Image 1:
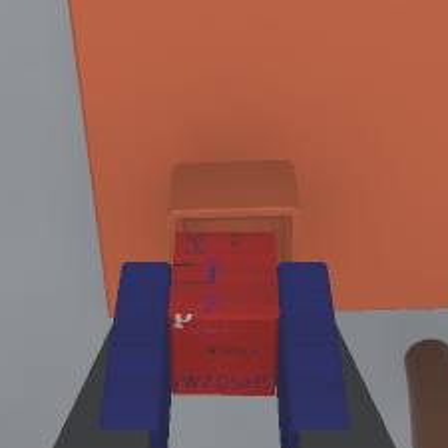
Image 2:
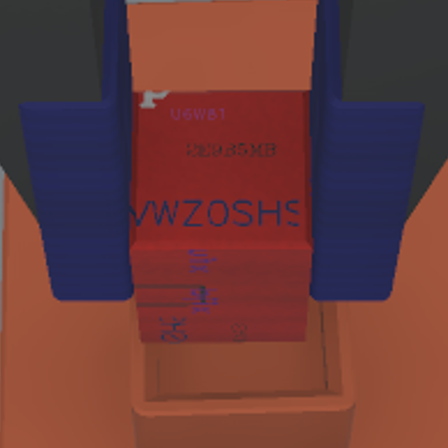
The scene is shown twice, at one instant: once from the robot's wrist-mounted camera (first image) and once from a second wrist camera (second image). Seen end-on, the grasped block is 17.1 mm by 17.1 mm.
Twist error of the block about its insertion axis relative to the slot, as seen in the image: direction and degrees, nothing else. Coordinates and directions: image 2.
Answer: clockwise 2°
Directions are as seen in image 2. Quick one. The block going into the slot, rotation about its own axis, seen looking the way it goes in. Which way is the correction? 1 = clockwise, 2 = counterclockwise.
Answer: 2
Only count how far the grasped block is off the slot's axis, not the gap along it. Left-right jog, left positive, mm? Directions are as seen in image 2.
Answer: -1.9 mm
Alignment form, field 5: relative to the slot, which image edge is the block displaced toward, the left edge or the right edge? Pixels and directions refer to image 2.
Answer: Left edge
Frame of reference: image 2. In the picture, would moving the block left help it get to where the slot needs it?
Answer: No
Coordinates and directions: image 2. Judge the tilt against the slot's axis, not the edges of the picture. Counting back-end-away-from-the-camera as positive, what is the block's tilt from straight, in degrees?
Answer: -3 degrees
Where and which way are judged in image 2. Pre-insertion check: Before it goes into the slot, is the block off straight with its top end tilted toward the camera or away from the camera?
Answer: Its top end is tilted 3° toward the camera.
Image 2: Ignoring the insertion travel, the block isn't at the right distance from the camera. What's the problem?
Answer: It's too far from the camera.
